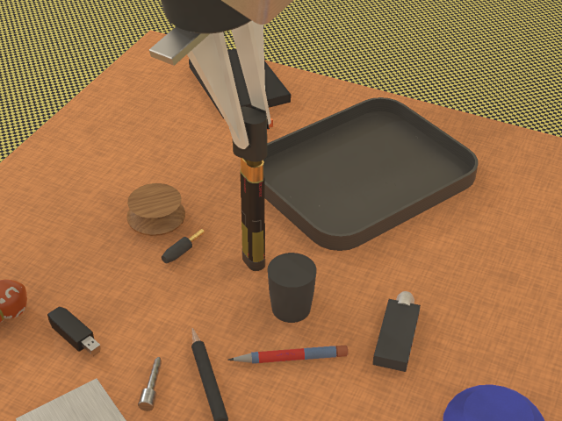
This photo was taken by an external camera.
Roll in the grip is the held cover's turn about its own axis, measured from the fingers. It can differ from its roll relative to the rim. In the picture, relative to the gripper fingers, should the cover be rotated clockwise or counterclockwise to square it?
It should be rotated clockwise.
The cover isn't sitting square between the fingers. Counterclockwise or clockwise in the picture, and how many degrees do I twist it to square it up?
Clockwise, 8°
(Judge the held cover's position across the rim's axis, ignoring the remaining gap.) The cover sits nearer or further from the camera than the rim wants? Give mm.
Nearer, 3.6 mm.
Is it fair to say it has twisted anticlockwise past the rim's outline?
Yes
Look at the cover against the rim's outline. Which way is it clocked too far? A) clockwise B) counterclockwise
B
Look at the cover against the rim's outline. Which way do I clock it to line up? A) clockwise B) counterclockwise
A
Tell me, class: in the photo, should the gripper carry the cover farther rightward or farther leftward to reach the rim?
It should carry it farther rightward.
